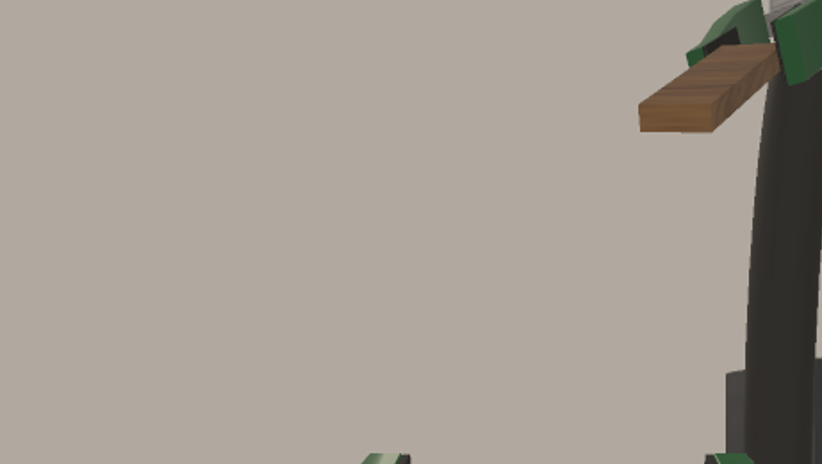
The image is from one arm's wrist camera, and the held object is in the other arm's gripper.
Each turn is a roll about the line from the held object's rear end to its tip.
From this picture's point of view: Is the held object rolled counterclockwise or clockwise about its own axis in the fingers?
clockwise
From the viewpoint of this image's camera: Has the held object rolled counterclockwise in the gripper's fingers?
no
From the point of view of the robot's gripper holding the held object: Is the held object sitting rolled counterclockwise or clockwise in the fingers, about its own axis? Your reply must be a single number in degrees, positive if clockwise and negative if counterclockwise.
-14.9
